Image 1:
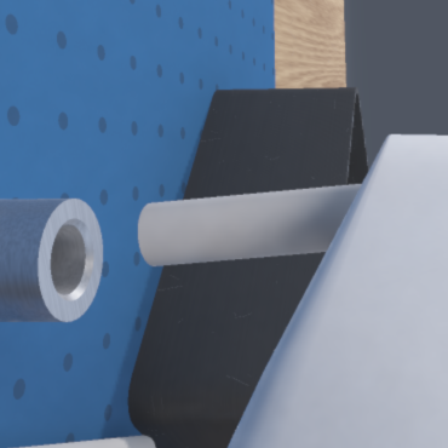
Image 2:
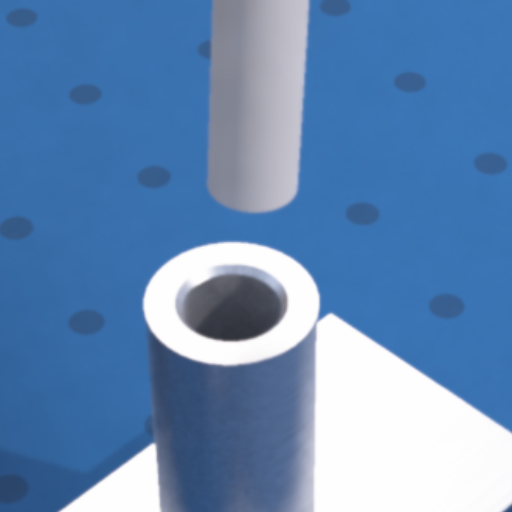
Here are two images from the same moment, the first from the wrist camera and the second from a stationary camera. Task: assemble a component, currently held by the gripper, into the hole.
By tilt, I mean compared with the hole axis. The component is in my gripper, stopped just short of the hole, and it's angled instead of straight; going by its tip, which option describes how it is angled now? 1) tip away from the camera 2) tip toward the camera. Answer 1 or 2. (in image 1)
1
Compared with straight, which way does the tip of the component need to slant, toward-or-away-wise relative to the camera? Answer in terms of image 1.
Toward the camera
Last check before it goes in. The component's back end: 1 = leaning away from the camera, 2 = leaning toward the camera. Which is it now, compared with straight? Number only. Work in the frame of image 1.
2
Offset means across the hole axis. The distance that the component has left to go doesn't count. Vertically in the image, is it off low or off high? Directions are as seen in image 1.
High
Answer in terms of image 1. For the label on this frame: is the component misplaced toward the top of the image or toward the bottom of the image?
Top
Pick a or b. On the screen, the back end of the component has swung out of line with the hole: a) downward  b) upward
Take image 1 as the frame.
b
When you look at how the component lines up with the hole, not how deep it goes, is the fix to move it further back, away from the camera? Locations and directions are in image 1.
Yes
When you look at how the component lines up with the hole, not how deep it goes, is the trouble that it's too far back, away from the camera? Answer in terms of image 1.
No
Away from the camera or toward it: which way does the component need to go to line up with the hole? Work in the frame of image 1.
away
